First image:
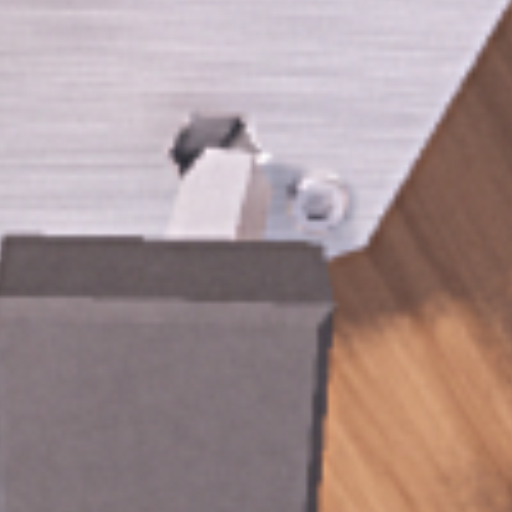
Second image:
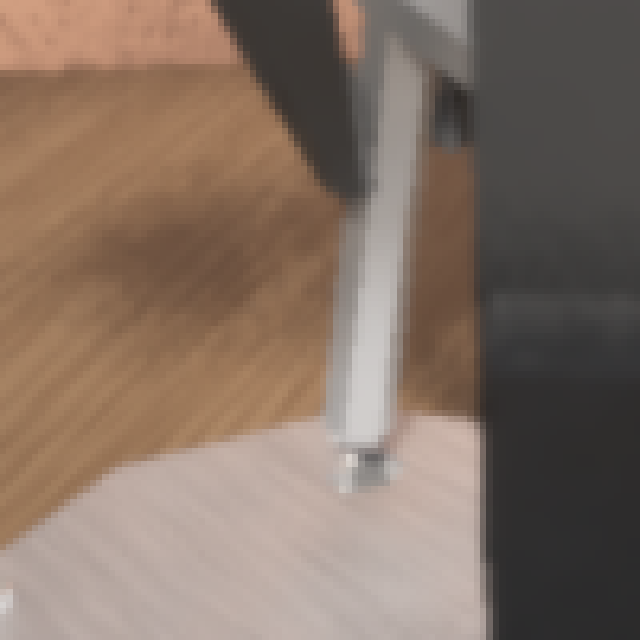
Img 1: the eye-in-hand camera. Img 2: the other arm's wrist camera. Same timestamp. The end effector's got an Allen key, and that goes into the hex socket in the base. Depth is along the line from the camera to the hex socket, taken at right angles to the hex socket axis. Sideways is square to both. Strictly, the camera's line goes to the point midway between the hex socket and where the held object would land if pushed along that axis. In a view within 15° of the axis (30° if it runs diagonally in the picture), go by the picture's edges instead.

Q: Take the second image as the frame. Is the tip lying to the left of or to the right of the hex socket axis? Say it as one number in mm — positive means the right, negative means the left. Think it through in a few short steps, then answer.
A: Tip at (357, 429), hex socket at (366, 472)
Gap along the axis ≈ 6.3 mm
Pushed straight in, it lands at (367, 471)
Its miss has a component of 1.1 px to the right
Scale that way ≈ 7.92 px/mm
Offset = 1.1 / 7.92 = 0.1 mm
Answer: +0.1
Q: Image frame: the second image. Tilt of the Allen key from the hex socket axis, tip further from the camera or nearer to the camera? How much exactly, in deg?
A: further, 12°
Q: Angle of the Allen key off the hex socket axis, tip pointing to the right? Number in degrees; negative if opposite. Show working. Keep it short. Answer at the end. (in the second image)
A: Tip at (357, 429)
50 mm back along its center line: (399, 67)
If it were straight, that would be at (261, 39)
The difference has a component of 125.1 px to the right
At about 9.21 px/mm, that's 125.1 / 9.21 = 13.6 mm
Its back end leans asin(13.6 / 50) = 16° that way, so its tip points to the left
Answer: -16
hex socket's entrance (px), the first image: (216, 154)
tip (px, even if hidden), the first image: (228, 181)
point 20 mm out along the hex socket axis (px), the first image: (259, 244)
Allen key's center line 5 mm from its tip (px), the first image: (221, 210)
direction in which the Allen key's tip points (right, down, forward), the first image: [0.13, -0.64, 0.76]
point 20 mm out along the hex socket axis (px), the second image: (332, 332)
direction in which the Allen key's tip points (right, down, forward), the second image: [-0.22, 0.76, 0.61]
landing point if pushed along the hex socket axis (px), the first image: (215, 155)
